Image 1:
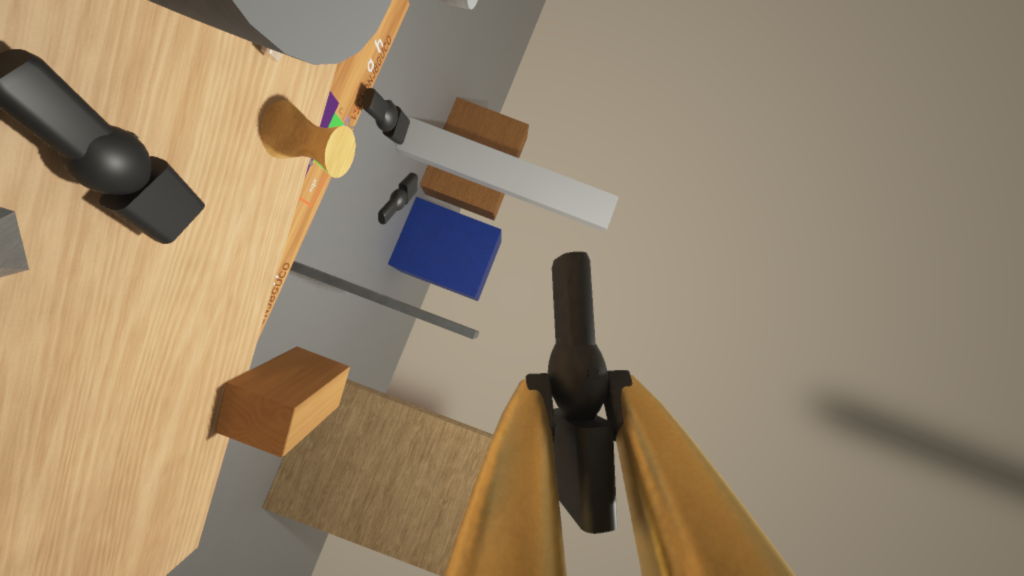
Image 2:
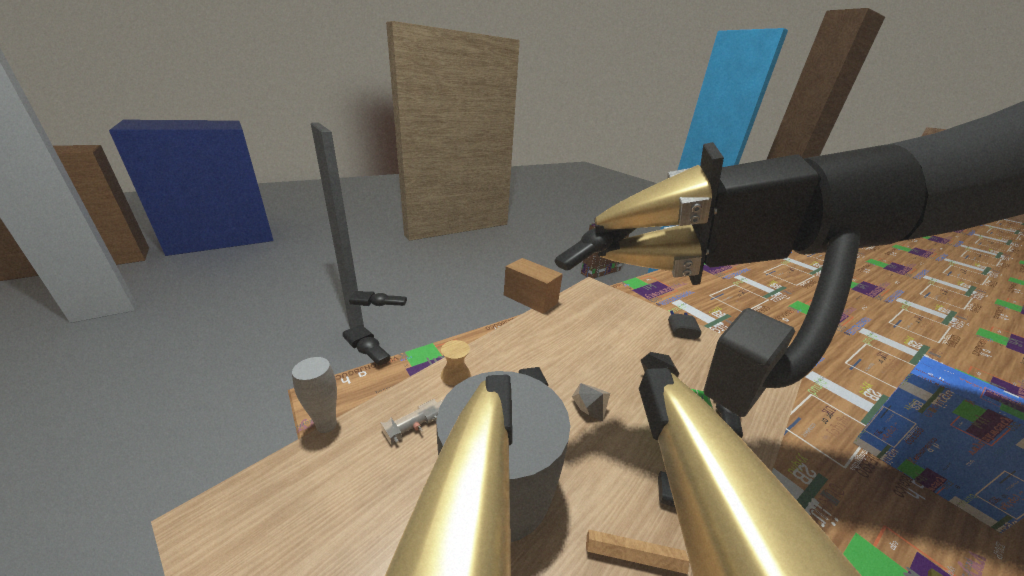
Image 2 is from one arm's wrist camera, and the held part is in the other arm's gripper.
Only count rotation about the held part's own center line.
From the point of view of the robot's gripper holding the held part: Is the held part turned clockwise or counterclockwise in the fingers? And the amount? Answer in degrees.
clockwise, 13 deg
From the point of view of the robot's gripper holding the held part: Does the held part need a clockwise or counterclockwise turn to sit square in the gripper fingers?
counterclockwise
